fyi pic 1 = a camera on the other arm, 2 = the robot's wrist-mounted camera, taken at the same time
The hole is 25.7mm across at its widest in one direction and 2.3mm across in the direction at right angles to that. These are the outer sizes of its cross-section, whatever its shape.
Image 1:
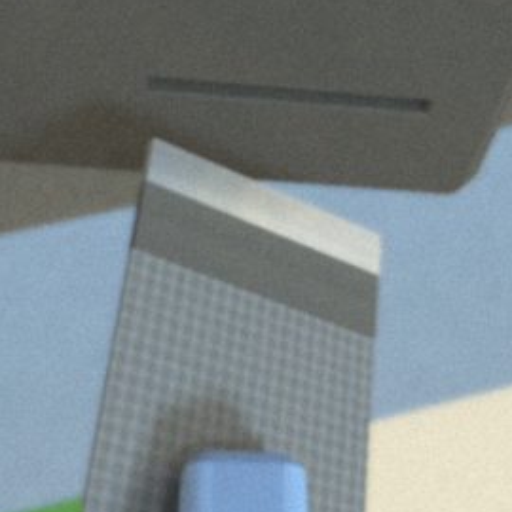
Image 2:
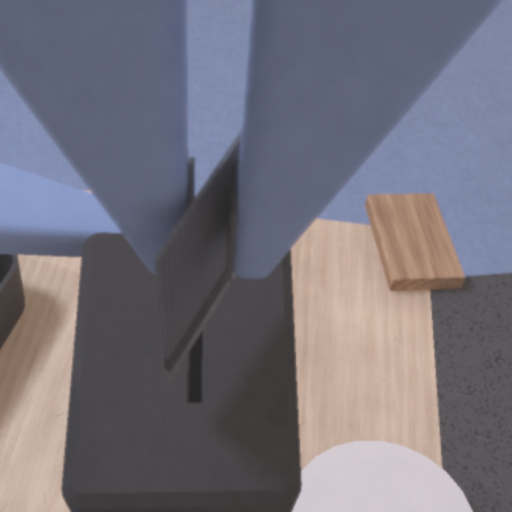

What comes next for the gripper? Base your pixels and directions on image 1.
Tilt the held object's rear end 3.3 degrees right, pivoting on its leading end. Turn it 29.6 degrees counterclockwise, as seen from its rear end. Move the held object 1.4 mm right and 1.6 mm towards the camera. Then push it straight in.
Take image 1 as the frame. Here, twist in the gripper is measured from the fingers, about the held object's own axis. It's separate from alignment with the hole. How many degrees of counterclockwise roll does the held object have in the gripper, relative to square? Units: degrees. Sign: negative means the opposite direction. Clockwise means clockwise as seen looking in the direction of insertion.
-28.0
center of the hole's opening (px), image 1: x=290, y=97
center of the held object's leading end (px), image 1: x=270, y=191
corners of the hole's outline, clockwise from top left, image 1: x=148, y=78, x=430, y=101, x=425, y=115, x=147, y=92
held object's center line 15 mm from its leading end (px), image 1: x=251, y=354
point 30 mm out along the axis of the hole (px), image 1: x=277, y=425
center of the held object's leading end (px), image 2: x=206, y=317
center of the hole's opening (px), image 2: x=196, y=331
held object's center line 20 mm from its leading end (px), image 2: x=208, y=267
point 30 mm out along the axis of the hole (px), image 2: x=196, y=248
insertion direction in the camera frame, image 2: [-0.10, 0.48, 0.87]
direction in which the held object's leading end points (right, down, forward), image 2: [-0.09, 0.43, 0.90]
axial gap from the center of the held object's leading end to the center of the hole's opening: 8.9 mm
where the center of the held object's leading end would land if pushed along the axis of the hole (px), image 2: x=206, y=338
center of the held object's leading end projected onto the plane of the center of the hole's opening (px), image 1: x=274, y=106
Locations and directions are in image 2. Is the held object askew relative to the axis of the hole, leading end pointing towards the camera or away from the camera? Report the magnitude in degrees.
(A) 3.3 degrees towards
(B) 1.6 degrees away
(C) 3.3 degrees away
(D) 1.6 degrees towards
C
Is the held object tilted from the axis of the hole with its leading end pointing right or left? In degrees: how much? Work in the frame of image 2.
0.2 degrees right
